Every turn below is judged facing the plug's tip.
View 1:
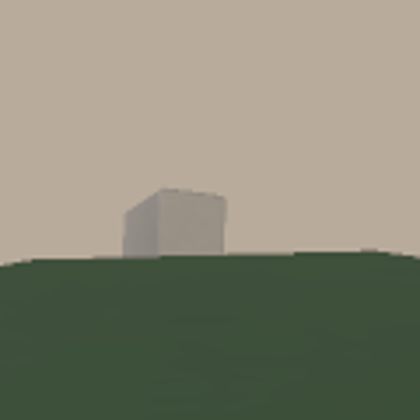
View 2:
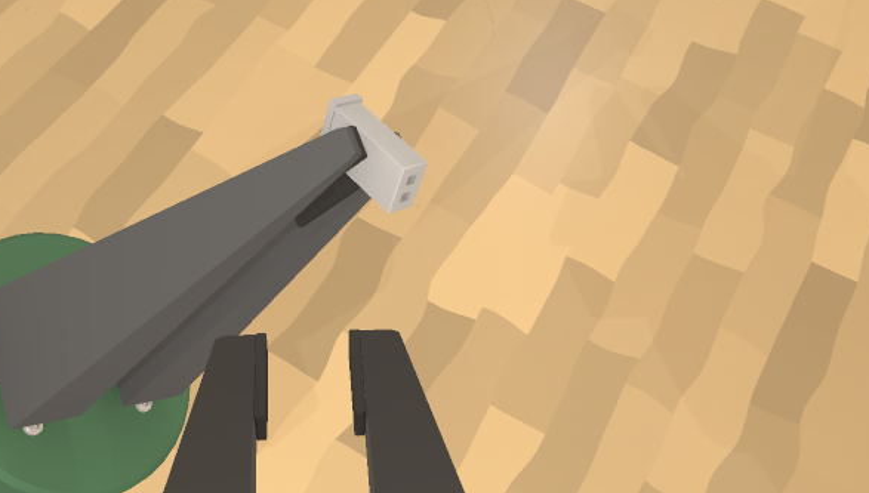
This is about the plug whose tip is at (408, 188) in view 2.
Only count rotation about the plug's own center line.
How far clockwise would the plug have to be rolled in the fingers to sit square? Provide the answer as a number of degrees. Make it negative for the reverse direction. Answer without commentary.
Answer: 17
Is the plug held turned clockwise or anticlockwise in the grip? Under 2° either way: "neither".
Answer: Anticlockwise
